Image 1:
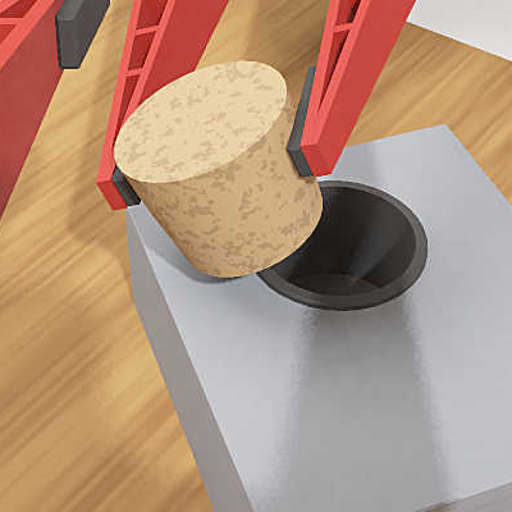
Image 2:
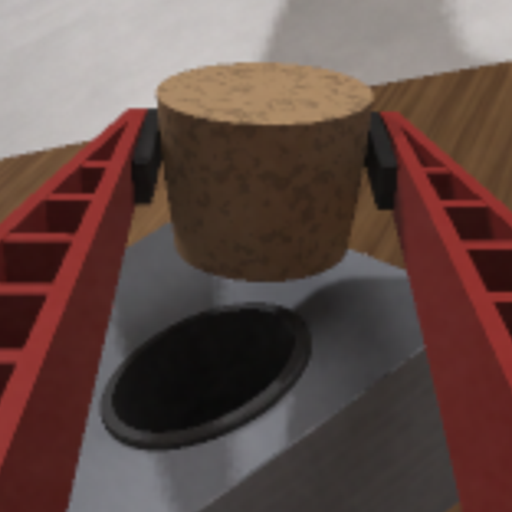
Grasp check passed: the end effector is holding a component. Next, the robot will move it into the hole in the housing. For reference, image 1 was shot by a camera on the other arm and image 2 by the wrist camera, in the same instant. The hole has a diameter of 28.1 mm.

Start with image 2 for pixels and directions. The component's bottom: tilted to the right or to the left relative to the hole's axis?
left
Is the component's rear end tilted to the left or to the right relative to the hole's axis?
right
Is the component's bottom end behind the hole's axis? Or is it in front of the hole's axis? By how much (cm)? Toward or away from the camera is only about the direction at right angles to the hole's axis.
behind, 0.72 cm
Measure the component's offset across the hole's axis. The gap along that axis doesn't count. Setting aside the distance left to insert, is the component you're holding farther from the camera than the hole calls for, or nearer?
Farther
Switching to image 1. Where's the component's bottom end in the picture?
(252, 222)
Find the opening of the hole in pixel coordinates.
(336, 238)
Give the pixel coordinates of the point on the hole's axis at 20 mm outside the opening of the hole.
(341, 150)
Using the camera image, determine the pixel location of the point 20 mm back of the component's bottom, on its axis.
(206, 132)
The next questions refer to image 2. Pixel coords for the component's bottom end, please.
(261, 242)
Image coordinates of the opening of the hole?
(201, 367)
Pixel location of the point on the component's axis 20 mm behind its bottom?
(264, 110)
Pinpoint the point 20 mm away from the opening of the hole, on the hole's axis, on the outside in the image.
(146, 250)
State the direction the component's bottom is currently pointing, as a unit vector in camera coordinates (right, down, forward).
[0.00, 0.92, 0.40]
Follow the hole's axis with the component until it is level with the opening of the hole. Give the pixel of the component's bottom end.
(286, 302)
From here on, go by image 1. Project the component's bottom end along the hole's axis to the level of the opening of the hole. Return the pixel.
(252, 267)
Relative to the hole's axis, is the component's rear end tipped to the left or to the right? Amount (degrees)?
left, 22°
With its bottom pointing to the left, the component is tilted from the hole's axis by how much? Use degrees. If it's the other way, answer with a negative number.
-22
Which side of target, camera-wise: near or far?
Near.
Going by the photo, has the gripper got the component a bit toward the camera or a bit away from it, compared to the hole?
A bit toward the camera, 8.1 mm.
